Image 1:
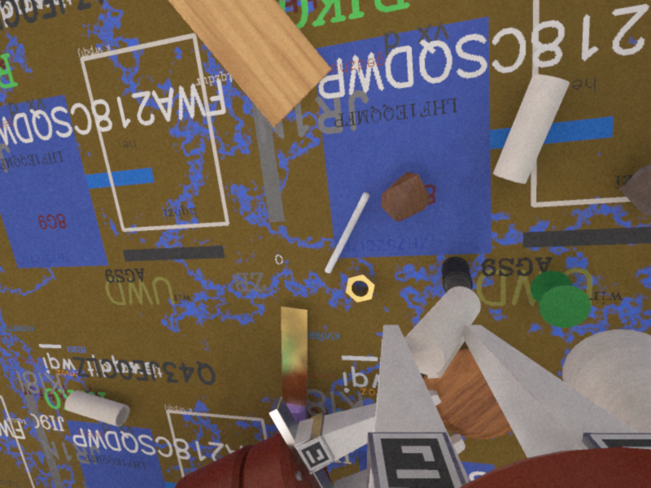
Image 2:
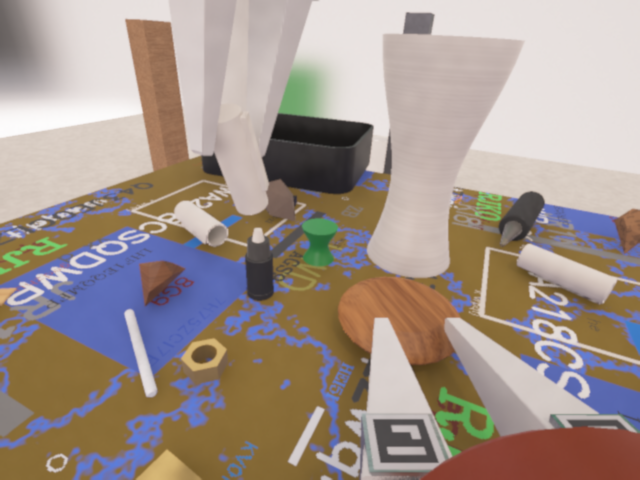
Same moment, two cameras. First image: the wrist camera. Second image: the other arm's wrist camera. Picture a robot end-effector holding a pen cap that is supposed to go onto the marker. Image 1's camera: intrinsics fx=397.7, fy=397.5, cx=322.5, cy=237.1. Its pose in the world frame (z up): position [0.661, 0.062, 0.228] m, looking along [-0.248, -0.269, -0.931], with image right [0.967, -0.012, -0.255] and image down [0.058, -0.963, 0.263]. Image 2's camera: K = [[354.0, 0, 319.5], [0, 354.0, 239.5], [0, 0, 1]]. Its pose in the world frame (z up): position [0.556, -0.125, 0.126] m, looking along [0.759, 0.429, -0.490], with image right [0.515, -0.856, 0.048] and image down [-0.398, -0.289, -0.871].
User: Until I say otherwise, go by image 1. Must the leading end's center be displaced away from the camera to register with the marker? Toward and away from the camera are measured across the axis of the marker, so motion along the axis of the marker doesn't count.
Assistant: yes

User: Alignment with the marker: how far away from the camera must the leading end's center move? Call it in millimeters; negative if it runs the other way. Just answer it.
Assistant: +3
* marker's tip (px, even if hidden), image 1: [459, 297]
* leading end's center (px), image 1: [462, 303]
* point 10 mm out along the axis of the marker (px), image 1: [461, 305]
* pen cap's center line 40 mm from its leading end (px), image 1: [430, 343]
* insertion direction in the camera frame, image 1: [0.25, -0.26, 0.93]
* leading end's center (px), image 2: [252, 204]
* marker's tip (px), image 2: [257, 229]
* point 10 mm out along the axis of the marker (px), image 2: [257, 211]
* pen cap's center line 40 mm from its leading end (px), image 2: [227, 131]
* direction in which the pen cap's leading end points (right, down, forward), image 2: [0.12, 0.68, 0.73]
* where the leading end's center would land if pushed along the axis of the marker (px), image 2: [253, 227]
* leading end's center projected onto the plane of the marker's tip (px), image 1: [460, 291]

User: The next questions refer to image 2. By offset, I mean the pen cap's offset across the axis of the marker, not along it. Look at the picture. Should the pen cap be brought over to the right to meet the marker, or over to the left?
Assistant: right

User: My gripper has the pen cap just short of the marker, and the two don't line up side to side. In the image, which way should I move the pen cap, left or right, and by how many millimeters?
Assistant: Right, 2 mm
